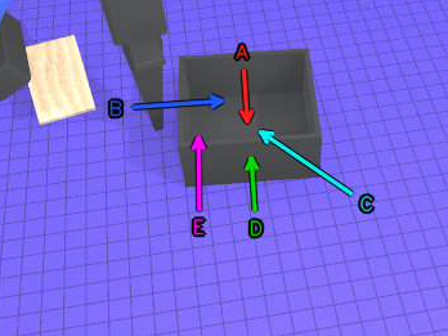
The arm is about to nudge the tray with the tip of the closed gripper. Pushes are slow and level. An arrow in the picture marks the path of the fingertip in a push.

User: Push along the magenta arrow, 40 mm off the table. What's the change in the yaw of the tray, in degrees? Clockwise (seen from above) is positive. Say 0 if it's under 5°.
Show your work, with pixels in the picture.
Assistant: The push goes from (199, 209) to (198, 137).
In the picture, it goes mostly up.
The center of mass is at (248, 120). Projected to the push's height, it's at (247, 104).
The push's line passes left of the center of mass.
Pushing up, left of the center of mass, turns it clockwise.
Answer: 14
